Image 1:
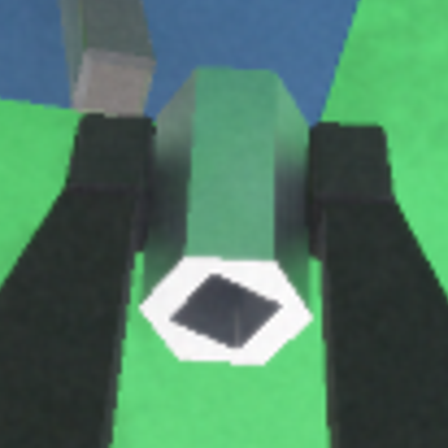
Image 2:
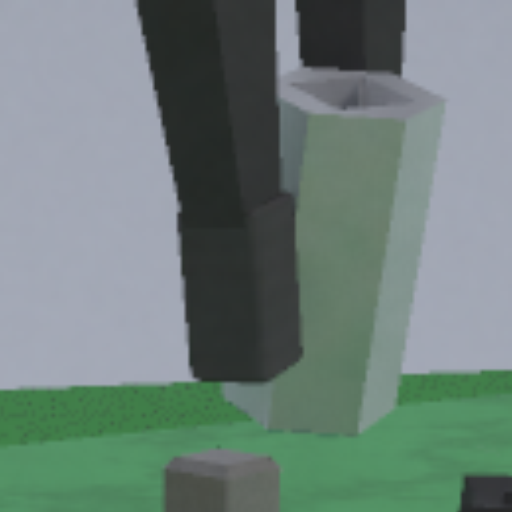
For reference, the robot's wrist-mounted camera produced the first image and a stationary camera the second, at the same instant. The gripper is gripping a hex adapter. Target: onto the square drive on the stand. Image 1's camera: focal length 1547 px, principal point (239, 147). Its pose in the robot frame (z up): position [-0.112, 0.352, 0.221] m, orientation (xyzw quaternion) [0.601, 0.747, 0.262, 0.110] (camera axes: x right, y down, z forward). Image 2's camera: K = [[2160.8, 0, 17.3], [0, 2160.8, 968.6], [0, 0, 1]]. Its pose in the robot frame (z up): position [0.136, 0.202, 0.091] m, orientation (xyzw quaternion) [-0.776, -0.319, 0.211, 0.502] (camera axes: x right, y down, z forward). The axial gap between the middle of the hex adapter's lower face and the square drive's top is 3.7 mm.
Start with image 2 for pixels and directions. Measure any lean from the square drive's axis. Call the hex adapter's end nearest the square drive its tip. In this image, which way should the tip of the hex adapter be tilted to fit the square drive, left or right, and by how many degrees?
Right, 5 degrees

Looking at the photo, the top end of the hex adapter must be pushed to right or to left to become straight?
left

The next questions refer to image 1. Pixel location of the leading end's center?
(232, 118)

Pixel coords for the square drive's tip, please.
(114, 89)

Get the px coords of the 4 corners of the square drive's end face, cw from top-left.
(91, 58), (150, 68), (137, 119), (78, 111)

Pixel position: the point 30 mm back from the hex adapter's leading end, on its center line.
(226, 286)

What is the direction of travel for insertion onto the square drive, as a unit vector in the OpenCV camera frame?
[-0.15, -0.52, 0.84]

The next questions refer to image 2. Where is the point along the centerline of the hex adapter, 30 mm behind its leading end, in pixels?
(346, 133)

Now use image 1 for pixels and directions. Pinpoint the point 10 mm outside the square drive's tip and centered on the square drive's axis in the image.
(121, 129)

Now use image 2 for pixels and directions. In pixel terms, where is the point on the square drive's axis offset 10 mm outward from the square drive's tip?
(225, 362)

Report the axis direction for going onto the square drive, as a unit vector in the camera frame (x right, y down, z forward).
[0.01, 0.91, 0.41]

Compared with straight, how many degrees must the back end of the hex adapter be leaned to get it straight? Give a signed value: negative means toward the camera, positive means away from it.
+13°

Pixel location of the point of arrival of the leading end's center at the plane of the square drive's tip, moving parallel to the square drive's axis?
(306, 437)

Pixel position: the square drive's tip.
(222, 456)

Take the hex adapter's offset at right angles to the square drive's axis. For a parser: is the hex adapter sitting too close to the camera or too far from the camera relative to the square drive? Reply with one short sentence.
It is too far from the camera.

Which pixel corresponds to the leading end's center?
(308, 404)

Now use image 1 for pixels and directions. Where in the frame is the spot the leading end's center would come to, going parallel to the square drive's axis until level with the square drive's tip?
(228, 104)

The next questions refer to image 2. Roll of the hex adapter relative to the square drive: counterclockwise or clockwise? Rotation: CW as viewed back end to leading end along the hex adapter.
clockwise

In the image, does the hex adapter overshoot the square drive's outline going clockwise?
Yes.

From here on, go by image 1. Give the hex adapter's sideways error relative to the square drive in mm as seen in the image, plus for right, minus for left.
+14.2 mm

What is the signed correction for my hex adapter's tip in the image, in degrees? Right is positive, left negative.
-11°

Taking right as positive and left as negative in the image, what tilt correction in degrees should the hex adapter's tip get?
-11°

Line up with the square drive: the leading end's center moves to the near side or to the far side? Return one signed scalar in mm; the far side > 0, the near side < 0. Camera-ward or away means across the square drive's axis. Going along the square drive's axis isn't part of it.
-6.0

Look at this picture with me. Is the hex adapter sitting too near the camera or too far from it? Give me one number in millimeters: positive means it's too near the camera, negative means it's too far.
-6.0 mm
